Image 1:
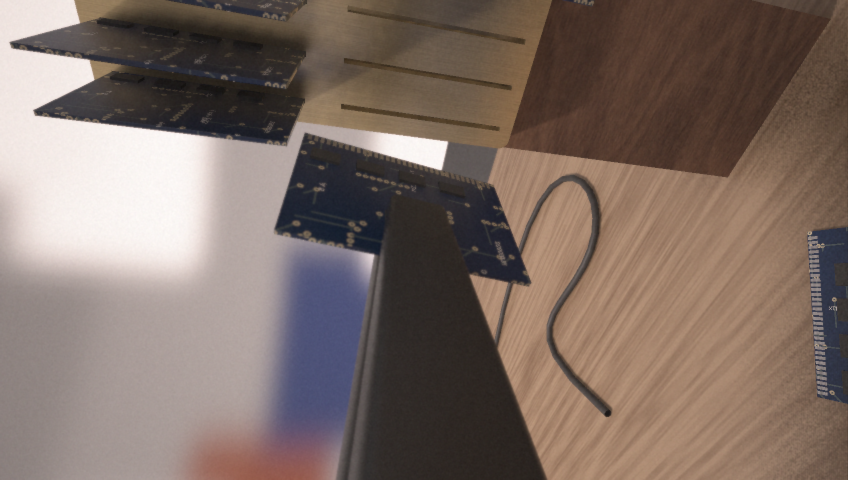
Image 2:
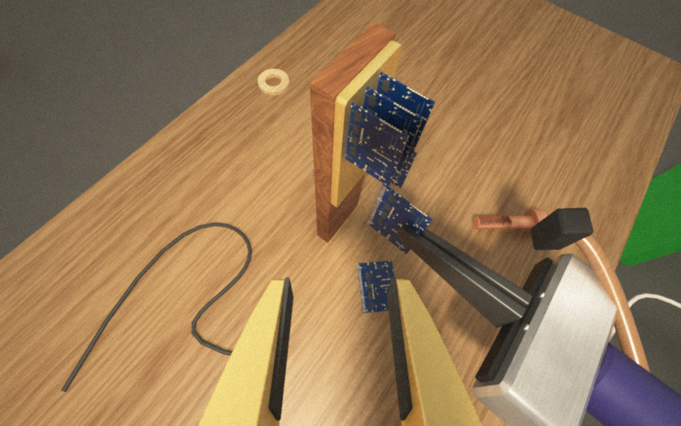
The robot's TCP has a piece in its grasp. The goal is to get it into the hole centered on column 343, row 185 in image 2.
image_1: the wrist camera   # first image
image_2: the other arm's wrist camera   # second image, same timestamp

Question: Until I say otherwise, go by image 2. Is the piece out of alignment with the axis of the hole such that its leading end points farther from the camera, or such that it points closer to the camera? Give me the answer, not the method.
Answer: farther
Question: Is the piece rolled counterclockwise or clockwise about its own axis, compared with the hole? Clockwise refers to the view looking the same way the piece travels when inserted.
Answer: clockwise
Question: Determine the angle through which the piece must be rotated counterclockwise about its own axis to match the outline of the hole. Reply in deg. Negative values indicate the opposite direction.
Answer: 9
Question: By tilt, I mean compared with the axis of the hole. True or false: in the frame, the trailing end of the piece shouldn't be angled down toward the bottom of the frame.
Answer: True
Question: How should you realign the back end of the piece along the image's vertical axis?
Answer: Tilt it up
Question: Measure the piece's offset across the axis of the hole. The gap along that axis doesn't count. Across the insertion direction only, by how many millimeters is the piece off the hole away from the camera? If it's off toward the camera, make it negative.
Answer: -11.1 mm
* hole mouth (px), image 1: [423, 118]
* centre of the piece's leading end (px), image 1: [404, 161]
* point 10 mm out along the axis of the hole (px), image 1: [426, 126]
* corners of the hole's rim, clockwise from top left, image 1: [343, 104], [498, 126], [497, 131], [343, 109]
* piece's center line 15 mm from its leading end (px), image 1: [406, 185]
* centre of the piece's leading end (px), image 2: [374, 205]
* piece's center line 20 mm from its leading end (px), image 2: [391, 217]
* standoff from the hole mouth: 39.2 mm
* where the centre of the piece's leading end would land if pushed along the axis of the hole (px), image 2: [341, 183]
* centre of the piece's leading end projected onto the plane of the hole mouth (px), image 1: [397, 123]
